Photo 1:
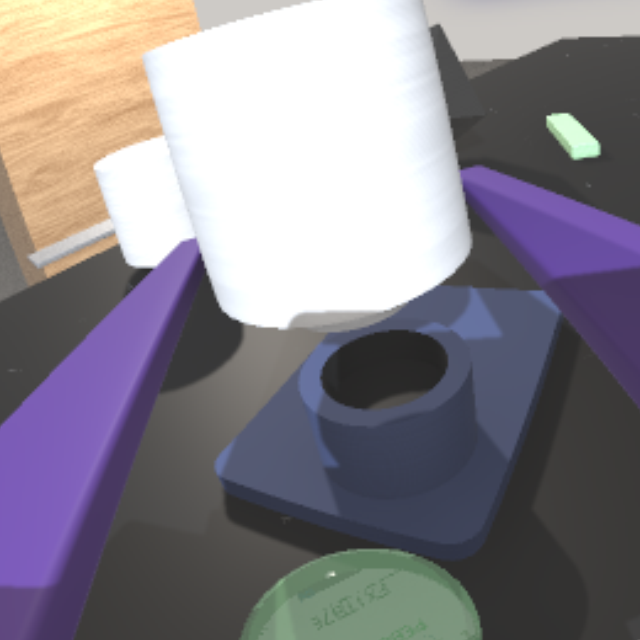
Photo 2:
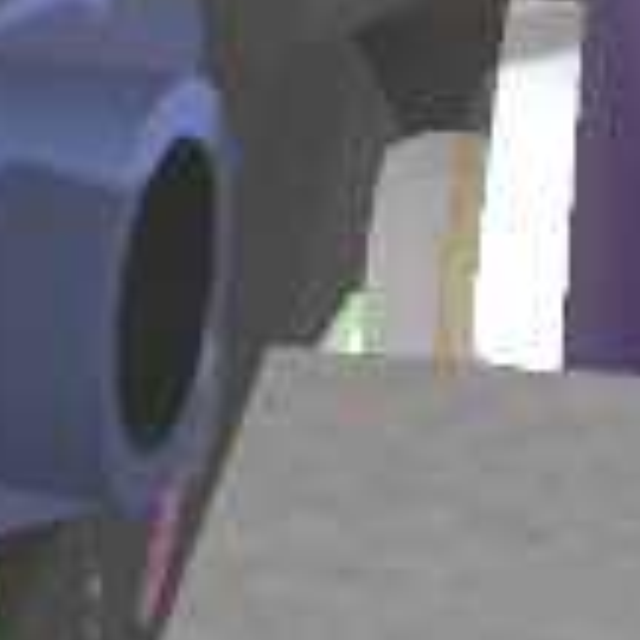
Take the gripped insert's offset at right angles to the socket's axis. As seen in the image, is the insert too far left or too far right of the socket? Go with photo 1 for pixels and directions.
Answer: Too far left
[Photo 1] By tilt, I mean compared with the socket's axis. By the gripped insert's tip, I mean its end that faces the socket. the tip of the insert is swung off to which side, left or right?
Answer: right
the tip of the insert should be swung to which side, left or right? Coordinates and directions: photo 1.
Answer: left
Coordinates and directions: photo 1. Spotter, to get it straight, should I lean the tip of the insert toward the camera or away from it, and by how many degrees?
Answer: Away from the camera, 4°
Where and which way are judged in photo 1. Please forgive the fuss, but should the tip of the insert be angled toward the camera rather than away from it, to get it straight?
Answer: No
